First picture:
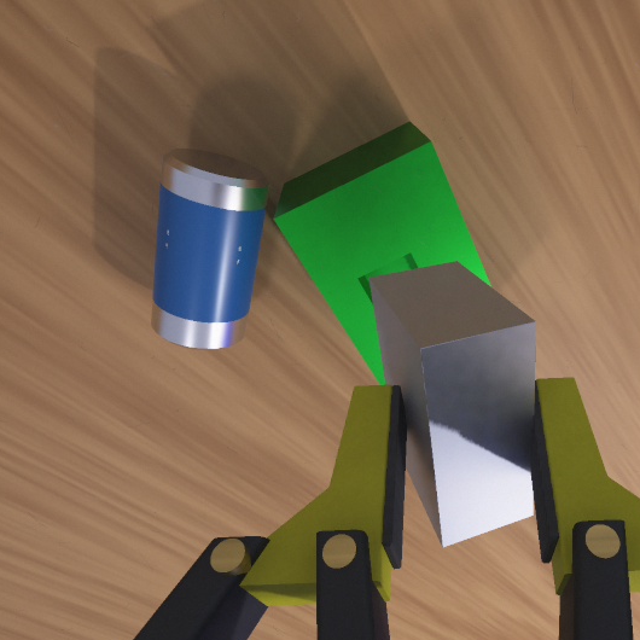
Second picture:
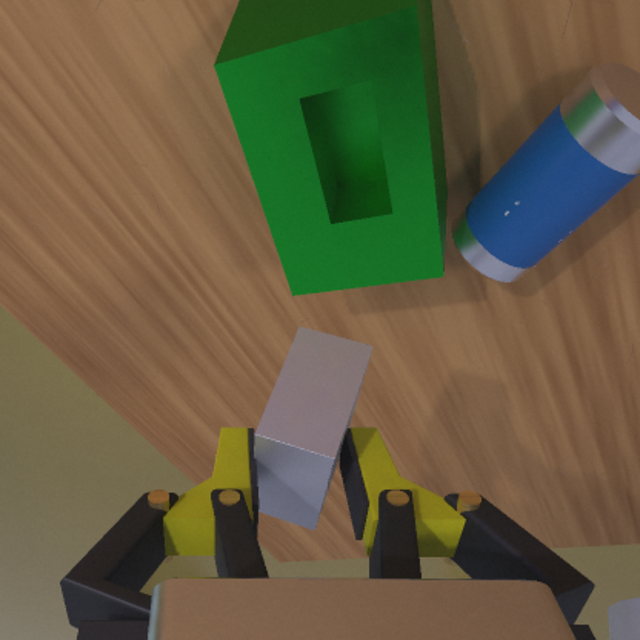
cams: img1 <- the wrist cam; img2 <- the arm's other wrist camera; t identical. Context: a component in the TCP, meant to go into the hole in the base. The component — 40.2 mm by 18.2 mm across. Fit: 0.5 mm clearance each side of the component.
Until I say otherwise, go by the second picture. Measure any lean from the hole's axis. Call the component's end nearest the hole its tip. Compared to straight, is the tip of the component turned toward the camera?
Yes
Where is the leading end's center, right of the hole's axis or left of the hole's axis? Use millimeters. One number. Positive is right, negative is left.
3.6
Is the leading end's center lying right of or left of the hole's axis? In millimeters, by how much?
3.6 mm right
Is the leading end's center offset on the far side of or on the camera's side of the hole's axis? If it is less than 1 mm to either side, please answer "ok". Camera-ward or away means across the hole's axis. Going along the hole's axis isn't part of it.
far side
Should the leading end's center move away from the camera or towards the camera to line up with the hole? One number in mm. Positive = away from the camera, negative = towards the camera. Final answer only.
-22.6
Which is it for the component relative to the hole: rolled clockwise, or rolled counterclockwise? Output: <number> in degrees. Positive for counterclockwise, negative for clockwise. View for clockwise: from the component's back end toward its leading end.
-20
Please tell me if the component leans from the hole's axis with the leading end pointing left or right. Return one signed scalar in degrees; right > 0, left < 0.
9
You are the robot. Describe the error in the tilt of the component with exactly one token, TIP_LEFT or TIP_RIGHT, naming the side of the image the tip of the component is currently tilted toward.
TIP_RIGHT
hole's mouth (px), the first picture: x=411, y=316
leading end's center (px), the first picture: x=423, y=358
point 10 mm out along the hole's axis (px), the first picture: x=415, y=329
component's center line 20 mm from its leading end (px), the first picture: x=457, y=405
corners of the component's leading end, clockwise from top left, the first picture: x=368, y=277, x=457, y=260, x=467, y=422, x=394, y=443
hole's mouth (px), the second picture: x=348, y=159
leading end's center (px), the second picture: x=325, y=384
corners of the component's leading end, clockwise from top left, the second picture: x=299, y=325, x=373, y=345, x=347, y=433, x=287, y=415
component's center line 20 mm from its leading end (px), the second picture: x=303, y=445
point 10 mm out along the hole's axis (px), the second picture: x=345, y=181
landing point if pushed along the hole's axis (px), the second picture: x=350, y=226
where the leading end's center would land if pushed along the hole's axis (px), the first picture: x=391, y=255
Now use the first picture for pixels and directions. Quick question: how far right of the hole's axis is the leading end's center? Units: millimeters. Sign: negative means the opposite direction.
-0.2
